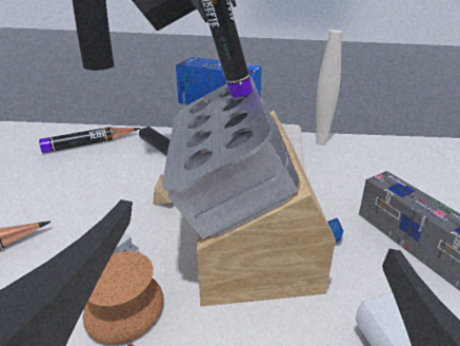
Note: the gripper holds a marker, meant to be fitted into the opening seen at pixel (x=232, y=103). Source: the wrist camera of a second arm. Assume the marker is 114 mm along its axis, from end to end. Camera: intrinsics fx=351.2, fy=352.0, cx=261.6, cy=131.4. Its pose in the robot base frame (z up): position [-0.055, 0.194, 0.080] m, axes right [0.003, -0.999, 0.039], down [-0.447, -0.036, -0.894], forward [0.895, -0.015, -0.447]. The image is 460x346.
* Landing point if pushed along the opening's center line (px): [243, 94]
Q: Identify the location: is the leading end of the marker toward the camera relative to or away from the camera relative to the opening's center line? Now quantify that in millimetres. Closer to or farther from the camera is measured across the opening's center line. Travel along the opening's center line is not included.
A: 3 mm away
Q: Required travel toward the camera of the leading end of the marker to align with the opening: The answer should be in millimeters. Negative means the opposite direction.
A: 3
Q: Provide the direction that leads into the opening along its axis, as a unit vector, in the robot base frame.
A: [0.07, -0.48, -0.87]
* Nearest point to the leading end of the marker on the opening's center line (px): [230, 100]
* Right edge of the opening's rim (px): [243, 96]
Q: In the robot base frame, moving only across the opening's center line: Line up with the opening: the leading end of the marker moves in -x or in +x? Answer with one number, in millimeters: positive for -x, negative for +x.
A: 5
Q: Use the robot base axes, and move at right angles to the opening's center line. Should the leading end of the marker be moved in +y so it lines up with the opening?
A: Yes
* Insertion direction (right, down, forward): [0.45, 0.77, 0.46]
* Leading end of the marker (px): [241, 92]
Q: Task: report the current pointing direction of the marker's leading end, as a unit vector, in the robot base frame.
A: [0.04, -0.27, -0.96]
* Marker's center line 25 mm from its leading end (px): [233, 61]
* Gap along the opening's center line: 2 mm
